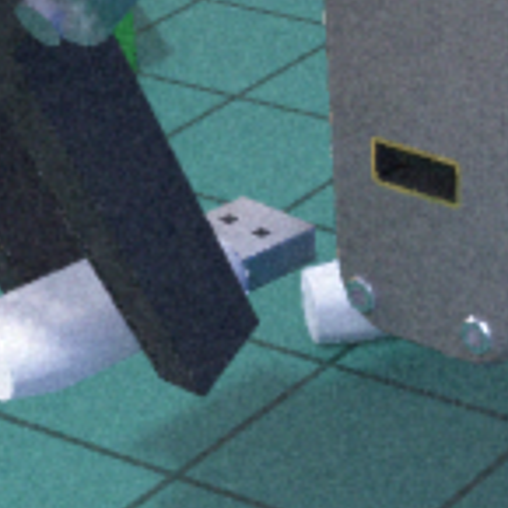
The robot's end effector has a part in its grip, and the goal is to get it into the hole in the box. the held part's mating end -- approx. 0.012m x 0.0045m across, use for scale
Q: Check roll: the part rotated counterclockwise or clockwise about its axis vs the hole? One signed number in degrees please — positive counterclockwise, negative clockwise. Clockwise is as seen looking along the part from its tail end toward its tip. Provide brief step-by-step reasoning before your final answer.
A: Across its tip, its midline runs from [280, 210] to [280, 245]
Matched to the hole, that would run from [279, 209] to [281, 245]
So it's rolled about 1° clockwise
Answer: -1

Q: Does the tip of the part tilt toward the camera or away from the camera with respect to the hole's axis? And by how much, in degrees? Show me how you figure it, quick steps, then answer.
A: If it were straight, the part would be seen about 49° from end-on
It's seen about 51° from end-on
Its tail end leans 51 - 49 = 2° away from the camera, so its tip points toward the camera
Answer: toward, 2 degrees

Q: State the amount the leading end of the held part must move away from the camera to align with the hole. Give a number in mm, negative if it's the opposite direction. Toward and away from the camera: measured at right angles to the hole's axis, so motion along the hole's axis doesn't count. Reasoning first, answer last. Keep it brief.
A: Tip at [280, 228], hole at [415, 172]
Gap along the axis ≈ 16.1 mm
Pushed straight in, it lands at [369, 178]
Its miss has a component of 43.7 px away from the camera
Scale that way ≈ 5.88 px/mm
Offset = 43.7 / 5.88 = 7.4 mm
Answer: -7.4

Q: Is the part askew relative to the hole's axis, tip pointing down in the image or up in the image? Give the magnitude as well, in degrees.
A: down, 3 degrees

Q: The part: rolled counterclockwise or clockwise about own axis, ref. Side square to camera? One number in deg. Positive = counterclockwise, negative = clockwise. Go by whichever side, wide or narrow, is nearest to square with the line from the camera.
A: -34

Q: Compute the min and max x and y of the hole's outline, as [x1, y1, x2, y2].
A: [374, 141, 457, 204]

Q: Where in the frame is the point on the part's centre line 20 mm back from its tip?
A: [154, 286]

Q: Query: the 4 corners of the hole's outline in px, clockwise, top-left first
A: [374, 141], [456, 165], [457, 204], [376, 179]

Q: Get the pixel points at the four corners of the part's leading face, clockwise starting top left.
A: [243, 195], [317, 225], [317, 261], [244, 230]

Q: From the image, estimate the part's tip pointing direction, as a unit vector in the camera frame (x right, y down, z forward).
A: [0.70, -0.44, 0.56]
